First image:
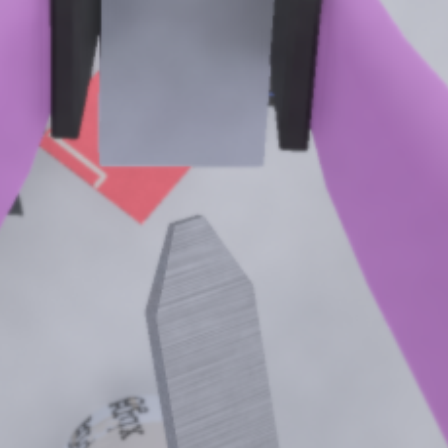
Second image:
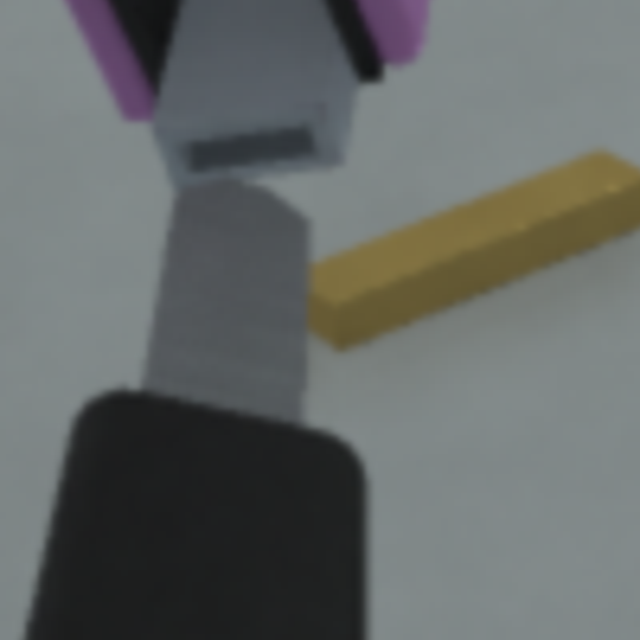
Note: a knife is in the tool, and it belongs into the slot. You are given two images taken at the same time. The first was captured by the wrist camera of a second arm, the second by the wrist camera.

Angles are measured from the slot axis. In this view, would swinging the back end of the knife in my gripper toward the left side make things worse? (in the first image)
No

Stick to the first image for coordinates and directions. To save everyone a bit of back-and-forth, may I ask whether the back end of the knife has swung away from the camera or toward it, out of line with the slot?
Toward

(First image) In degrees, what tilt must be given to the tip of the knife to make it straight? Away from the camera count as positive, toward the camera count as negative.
-17°

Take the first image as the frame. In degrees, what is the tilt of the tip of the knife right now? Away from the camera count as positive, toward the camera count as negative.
+17°

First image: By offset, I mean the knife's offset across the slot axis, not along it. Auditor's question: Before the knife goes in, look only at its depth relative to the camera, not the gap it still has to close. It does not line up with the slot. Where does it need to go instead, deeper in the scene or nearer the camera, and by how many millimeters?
Deeper in the scene, 1.1 mm

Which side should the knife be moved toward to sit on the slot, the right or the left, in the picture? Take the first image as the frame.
left
